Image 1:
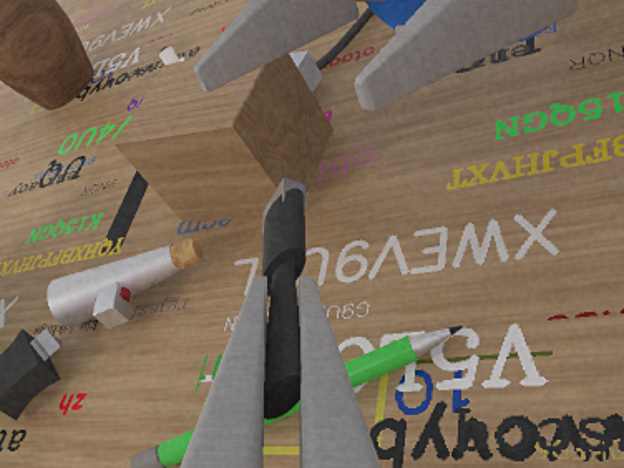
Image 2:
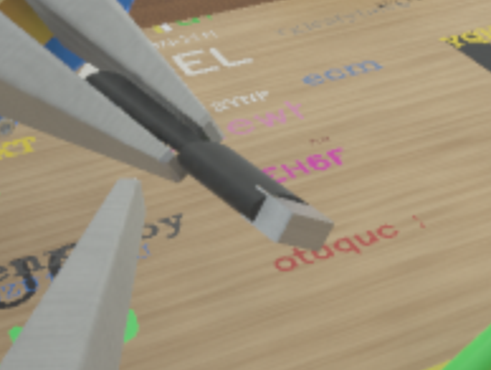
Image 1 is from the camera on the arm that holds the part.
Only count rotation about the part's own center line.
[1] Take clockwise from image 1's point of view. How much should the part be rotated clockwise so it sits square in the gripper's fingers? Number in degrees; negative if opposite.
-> -25
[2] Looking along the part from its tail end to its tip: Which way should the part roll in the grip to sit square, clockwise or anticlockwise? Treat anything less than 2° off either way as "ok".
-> Anticlockwise
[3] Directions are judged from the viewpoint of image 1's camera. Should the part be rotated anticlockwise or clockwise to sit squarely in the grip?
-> Anticlockwise
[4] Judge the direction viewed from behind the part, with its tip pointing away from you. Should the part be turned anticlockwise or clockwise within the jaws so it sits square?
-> Anticlockwise
